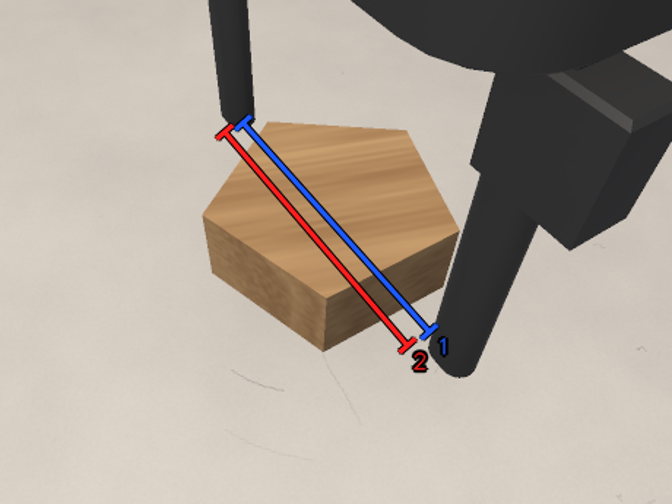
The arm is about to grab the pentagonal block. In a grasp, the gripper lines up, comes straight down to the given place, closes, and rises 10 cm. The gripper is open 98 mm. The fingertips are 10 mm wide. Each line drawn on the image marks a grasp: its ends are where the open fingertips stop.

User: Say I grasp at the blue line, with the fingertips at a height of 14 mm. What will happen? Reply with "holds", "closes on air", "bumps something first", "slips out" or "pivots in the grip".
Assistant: holds
